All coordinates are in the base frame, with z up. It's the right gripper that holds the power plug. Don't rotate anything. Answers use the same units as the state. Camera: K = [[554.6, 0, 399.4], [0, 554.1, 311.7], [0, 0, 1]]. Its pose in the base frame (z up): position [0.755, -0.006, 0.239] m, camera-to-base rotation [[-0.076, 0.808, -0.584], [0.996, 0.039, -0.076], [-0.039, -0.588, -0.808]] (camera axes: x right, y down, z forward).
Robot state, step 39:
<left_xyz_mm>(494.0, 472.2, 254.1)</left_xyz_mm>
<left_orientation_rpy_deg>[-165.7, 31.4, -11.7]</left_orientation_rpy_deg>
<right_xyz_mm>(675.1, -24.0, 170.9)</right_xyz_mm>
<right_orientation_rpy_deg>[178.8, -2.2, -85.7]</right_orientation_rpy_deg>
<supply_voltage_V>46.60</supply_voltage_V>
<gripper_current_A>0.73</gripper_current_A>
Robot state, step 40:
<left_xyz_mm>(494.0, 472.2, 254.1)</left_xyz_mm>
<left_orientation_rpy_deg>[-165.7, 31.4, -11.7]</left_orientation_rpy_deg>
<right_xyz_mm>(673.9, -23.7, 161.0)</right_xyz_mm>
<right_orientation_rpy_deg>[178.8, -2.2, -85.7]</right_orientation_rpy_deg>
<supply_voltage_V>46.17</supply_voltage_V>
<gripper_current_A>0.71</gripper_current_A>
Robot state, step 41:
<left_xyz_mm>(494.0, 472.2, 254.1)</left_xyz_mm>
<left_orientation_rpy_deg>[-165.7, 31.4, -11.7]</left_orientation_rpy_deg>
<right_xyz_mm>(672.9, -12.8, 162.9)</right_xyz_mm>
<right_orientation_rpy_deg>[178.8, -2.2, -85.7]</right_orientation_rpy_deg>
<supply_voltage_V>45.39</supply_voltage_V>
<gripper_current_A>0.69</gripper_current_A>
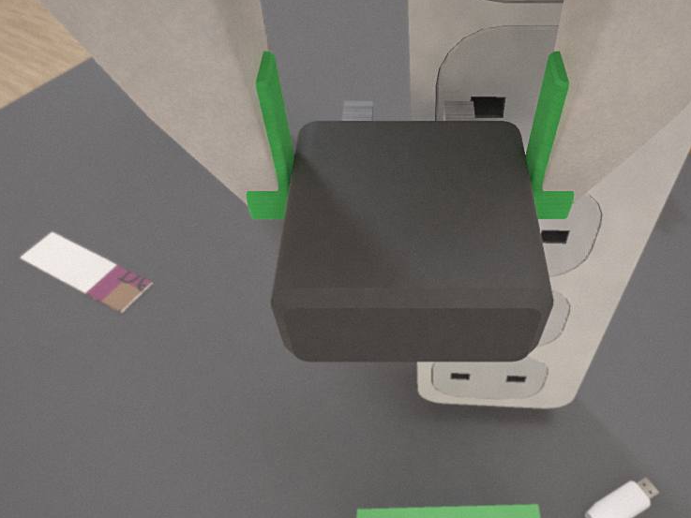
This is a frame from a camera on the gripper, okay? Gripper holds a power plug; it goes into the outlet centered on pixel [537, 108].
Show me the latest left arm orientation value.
[-165.7, 31.4, -11.7]
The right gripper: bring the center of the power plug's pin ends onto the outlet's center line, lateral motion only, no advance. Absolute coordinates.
(672.9, 15.7, 162.4)
